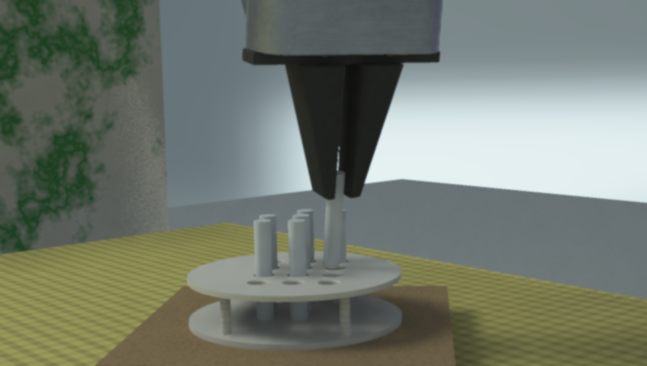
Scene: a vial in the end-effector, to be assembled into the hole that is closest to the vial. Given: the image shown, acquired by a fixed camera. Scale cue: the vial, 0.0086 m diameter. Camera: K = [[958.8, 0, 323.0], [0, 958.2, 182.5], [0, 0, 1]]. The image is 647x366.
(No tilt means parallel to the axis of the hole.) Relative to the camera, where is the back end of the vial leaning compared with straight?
Toward the camera
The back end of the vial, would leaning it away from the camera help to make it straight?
Yes
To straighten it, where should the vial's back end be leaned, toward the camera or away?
It should be leaned away from the camera.
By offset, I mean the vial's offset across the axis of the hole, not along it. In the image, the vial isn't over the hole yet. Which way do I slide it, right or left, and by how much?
Right, 2 mm
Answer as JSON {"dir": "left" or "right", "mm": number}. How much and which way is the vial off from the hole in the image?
{"dir": "left", "mm": 2}
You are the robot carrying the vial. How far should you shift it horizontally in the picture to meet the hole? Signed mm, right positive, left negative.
+2 mm
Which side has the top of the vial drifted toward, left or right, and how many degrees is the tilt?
Right, 4°
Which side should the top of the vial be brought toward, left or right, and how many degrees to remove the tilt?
Left, 4°
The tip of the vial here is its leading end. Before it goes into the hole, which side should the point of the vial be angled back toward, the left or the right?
It should be angled back toward the right.
